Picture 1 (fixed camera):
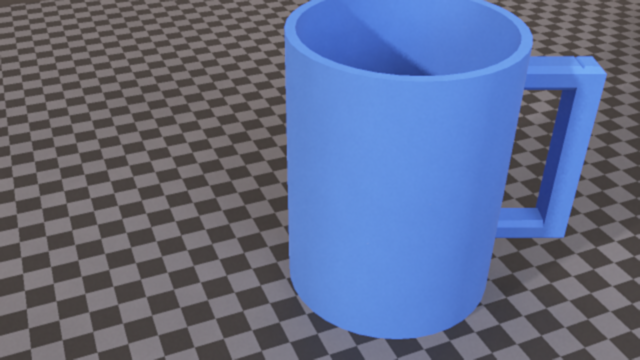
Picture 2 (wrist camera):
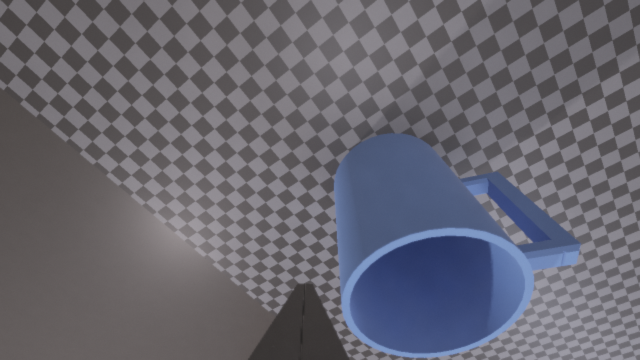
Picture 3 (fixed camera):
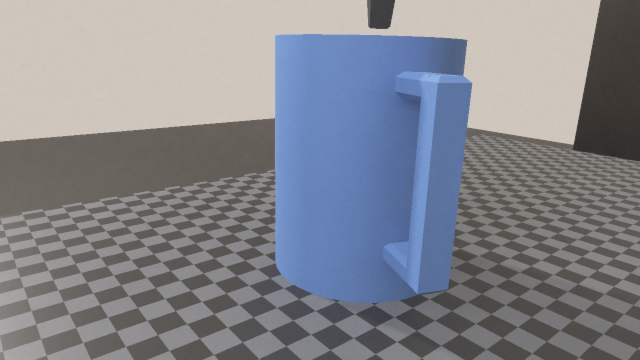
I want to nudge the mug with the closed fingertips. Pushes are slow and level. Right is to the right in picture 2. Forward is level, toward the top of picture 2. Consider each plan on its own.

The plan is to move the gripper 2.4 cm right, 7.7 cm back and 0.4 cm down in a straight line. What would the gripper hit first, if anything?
Nothing

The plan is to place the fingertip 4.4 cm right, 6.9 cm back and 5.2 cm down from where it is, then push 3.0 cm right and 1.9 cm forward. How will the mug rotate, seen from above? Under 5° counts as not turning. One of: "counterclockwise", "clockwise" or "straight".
counterclockwise

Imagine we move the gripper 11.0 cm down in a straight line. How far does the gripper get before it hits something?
About 4.2 cm
